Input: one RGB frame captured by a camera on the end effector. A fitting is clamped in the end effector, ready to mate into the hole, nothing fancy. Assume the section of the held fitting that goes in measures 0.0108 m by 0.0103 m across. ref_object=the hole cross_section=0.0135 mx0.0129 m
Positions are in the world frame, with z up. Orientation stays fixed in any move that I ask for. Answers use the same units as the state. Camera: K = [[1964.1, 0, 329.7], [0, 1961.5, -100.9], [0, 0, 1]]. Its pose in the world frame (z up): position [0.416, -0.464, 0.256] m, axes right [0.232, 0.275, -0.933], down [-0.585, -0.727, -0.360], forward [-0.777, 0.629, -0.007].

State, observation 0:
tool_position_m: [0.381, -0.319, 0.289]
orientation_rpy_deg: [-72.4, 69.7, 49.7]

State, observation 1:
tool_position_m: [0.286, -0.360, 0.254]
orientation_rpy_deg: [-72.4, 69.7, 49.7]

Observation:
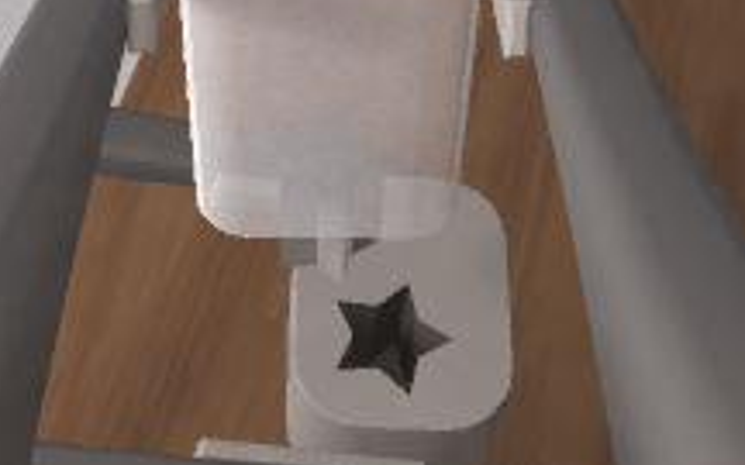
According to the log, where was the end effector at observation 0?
[0.381, -0.319, 0.289]
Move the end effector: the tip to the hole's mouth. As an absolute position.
[0.276, -0.362, 0.244]
